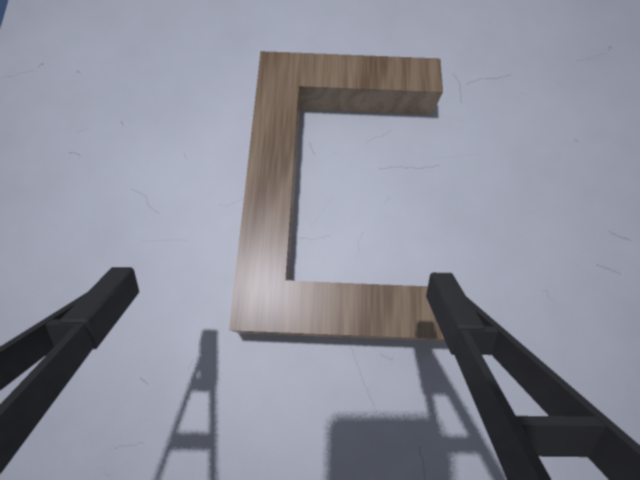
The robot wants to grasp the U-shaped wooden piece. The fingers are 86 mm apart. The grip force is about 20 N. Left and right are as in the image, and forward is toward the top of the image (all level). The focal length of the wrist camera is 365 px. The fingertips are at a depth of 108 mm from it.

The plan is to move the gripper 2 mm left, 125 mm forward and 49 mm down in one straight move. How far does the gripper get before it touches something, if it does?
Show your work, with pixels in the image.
Path of the gripper's tip: (282, 282) to (295, 67)
Height above the table: 64 mm to 15 mm
After 121 mm, a finger hits the U-shaped wooden piece at (391, 89).
Answer: About 121 mm

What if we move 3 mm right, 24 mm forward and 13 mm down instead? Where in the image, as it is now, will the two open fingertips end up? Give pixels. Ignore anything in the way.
(174, 221) and (419, 225)

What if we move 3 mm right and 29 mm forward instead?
(160, 190) and (428, 195)

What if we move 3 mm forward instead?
(139, 269) and (426, 274)

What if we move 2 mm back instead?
(136, 285) and (427, 290)

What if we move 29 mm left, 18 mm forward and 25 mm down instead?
(98, 247) and (326, 251)

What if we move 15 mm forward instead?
(145, 231) and (422, 236)
